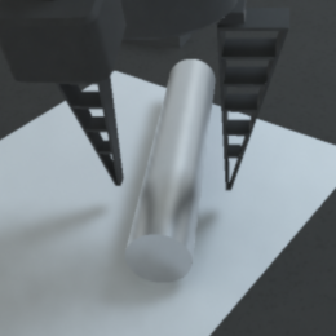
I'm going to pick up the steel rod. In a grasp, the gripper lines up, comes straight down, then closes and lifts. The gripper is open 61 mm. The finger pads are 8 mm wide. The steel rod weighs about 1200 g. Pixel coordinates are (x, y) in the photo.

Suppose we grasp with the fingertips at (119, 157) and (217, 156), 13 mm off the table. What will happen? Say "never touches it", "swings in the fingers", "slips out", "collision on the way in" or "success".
success
